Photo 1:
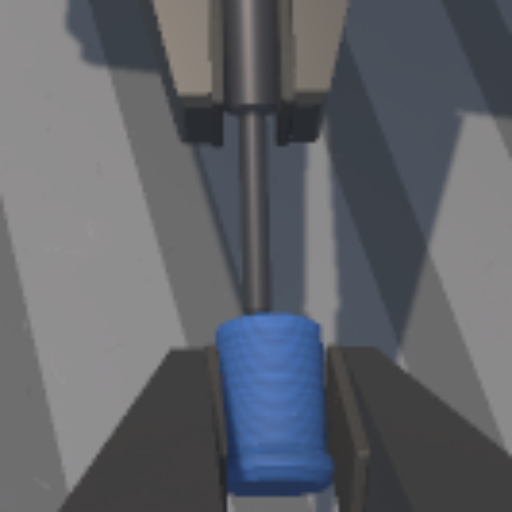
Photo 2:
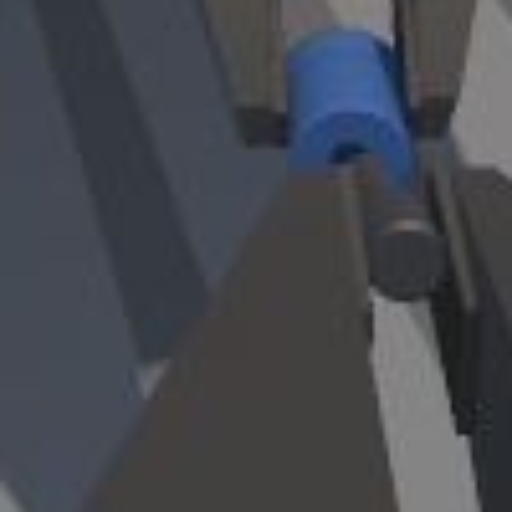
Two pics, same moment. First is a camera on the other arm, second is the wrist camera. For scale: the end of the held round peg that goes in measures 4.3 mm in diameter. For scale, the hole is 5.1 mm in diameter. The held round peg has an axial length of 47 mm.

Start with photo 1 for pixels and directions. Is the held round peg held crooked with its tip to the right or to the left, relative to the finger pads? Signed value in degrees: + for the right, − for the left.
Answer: 1
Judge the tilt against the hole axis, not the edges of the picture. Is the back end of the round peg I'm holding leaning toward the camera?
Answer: Yes.
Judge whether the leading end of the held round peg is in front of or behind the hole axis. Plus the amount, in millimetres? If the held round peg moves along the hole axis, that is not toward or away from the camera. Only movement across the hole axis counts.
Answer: 0 mm
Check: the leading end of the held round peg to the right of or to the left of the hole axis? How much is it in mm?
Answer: 2 mm left
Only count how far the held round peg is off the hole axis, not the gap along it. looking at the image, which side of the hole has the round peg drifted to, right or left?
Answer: left
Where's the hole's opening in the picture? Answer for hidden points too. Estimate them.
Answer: (268, 329)
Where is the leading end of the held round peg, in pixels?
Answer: (257, 313)
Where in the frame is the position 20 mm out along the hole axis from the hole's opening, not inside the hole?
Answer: (264, 204)
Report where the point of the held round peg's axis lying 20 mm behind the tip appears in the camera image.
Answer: (253, 179)
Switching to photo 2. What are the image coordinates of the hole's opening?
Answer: (350, 161)
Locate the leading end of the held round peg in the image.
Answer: (363, 168)
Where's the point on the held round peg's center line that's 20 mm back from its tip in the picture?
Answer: (380, 203)
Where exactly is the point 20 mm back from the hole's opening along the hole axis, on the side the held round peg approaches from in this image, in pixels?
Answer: (361, 241)
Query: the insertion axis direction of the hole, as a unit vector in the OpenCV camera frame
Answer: [0.01, -0.47, 0.89]
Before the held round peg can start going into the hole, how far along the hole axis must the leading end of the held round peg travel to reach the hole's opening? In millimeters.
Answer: 2 mm
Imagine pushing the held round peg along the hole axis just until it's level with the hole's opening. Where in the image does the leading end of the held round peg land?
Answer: (362, 159)
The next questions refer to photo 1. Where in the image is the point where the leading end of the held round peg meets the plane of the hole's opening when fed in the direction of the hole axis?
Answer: (257, 328)
